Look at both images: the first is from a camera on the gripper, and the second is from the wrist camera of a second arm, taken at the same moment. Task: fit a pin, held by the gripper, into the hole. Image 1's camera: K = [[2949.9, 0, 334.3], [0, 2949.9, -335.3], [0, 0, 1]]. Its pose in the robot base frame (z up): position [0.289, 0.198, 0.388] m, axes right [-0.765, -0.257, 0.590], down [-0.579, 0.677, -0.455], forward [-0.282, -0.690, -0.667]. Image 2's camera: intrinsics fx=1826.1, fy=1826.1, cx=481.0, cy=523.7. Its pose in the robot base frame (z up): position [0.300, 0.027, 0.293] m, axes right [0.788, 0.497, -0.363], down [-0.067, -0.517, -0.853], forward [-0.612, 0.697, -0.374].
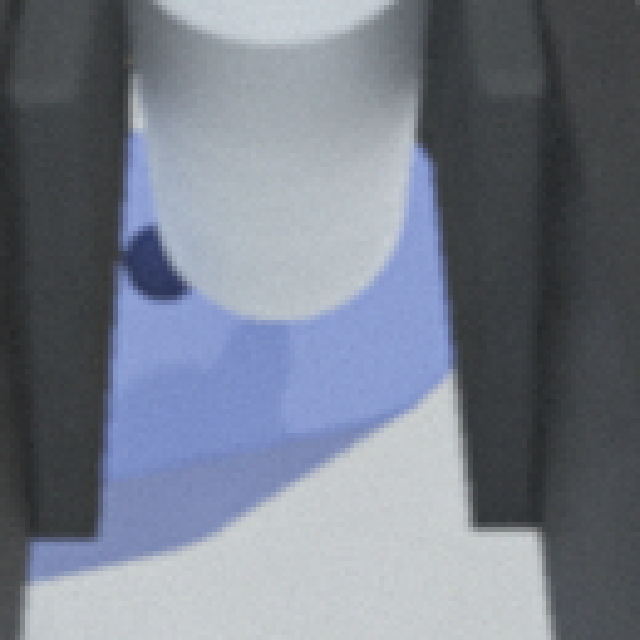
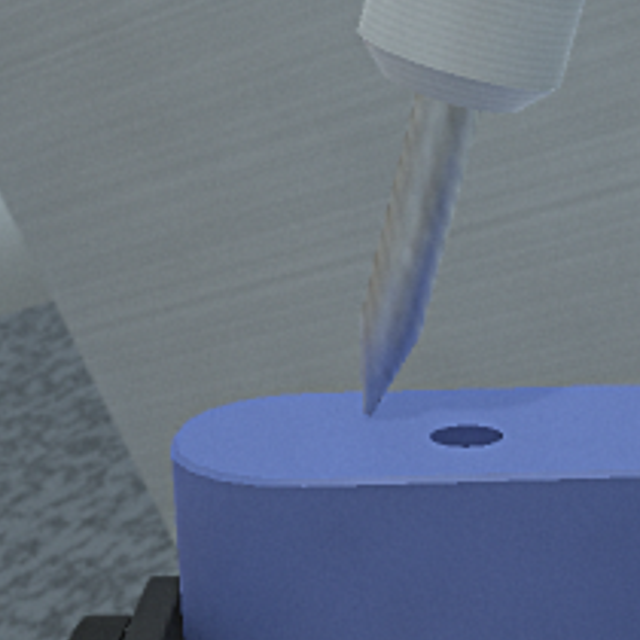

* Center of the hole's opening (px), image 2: (466, 436)
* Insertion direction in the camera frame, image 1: [-0.28, 0.41, 0.87]
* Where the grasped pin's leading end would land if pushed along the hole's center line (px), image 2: (368, 421)
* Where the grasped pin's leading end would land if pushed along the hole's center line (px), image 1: (279, 310)
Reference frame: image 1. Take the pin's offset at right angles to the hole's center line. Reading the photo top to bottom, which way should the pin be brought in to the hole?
Toward the top
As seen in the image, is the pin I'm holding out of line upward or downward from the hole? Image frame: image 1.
downward
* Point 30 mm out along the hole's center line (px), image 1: (310, 113)
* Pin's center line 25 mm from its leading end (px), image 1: (279, 186)
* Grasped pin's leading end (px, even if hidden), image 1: (281, 308)
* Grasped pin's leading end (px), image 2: (367, 413)
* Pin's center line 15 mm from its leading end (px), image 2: (425, 188)
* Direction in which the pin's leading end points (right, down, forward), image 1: [-0.01, 0.43, 0.90]
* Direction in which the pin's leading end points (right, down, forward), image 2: [-0.26, 0.89, 0.38]
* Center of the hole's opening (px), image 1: (162, 262)
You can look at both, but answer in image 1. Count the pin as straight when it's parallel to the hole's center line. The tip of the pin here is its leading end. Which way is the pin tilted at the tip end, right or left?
Right
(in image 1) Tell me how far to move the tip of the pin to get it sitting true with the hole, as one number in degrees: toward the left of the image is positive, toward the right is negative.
15.8°
